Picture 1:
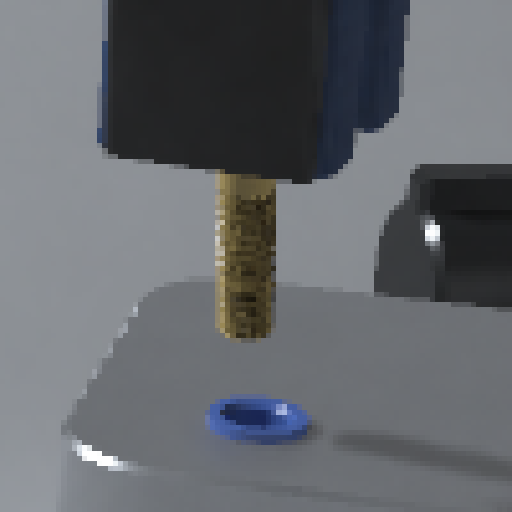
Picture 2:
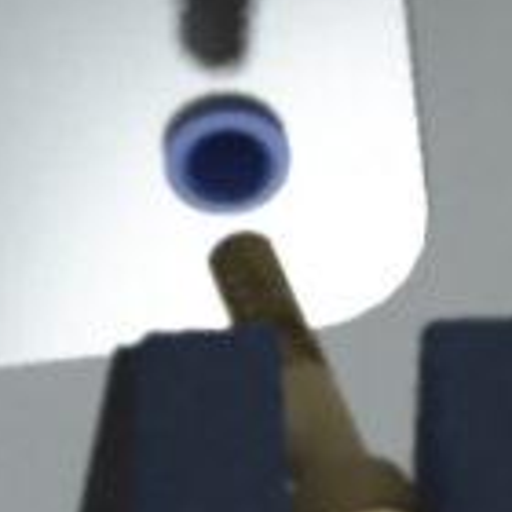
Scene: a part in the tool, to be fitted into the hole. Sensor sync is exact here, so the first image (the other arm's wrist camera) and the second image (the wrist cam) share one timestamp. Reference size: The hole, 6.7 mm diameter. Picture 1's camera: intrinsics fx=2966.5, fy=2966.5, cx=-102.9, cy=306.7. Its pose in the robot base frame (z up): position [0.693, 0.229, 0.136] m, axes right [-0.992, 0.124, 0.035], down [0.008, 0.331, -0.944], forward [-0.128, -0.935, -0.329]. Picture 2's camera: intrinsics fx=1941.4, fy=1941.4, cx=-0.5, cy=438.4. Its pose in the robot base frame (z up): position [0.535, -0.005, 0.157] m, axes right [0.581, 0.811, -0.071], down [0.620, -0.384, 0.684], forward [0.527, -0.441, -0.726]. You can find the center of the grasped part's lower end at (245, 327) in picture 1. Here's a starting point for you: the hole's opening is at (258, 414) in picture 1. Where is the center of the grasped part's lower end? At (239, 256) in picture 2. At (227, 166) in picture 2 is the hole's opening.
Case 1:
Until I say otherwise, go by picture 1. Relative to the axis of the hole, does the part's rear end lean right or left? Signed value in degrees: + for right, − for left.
-3
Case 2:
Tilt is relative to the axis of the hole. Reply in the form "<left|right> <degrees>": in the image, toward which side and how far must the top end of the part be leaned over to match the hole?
right 3
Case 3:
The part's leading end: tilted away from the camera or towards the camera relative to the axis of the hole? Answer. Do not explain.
Away
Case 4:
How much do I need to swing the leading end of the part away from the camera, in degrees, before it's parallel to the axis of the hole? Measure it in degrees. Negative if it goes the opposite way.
-13
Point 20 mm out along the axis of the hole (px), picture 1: (273, 232)
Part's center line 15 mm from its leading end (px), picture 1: (247, 200)
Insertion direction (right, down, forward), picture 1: [-0.03, 0.94, 0.33]
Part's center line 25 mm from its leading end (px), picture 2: (329, 468)
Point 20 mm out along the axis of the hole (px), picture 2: (231, 322)
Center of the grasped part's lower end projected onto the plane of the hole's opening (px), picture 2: (237, 184)
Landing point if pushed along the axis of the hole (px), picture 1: (239, 414)
